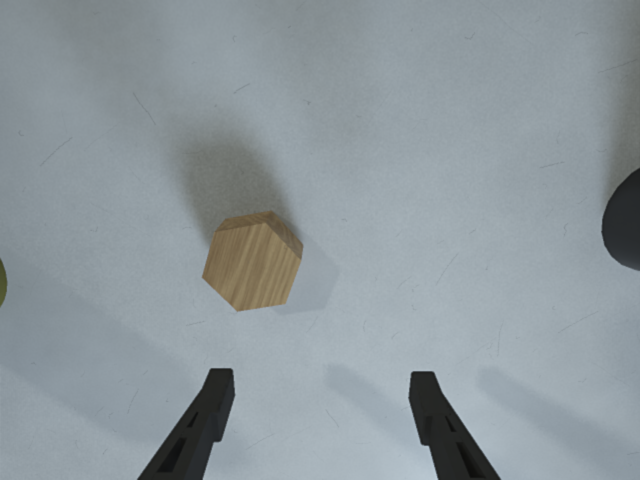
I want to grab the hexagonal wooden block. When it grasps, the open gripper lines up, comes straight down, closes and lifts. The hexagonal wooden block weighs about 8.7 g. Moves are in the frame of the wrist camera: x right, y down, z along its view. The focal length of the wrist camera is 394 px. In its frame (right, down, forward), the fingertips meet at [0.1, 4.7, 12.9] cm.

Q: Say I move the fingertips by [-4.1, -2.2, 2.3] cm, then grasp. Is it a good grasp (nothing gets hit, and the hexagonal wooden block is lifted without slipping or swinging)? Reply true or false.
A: false
